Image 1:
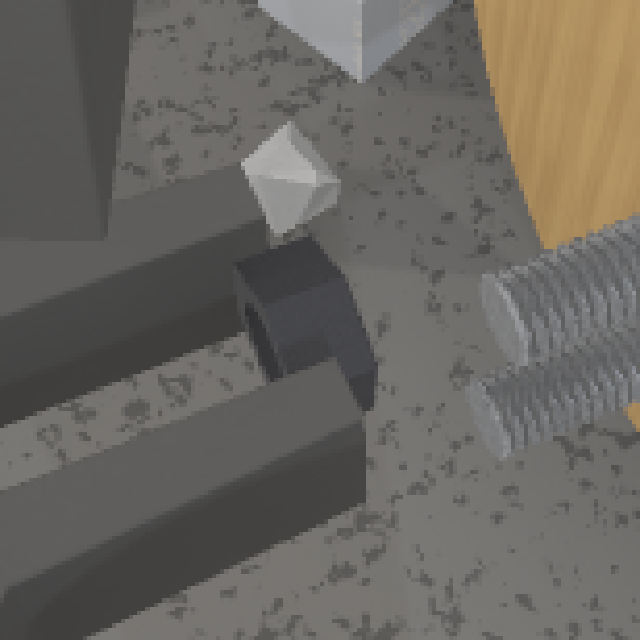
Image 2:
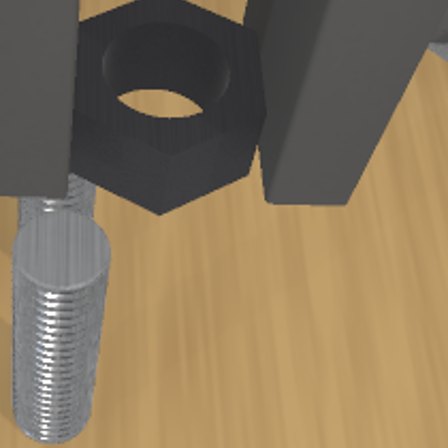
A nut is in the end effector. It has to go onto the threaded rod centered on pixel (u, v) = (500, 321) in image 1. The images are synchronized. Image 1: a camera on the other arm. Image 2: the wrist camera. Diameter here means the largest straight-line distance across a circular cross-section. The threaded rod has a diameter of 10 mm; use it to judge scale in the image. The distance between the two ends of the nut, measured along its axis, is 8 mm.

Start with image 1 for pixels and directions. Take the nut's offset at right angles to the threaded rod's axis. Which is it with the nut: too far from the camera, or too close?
Too far from the camera, 6 mm.
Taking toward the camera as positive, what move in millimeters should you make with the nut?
6 mm
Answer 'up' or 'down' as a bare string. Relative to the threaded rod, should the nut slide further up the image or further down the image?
down
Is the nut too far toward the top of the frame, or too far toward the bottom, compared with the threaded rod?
Too far toward the top
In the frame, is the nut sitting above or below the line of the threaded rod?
Above
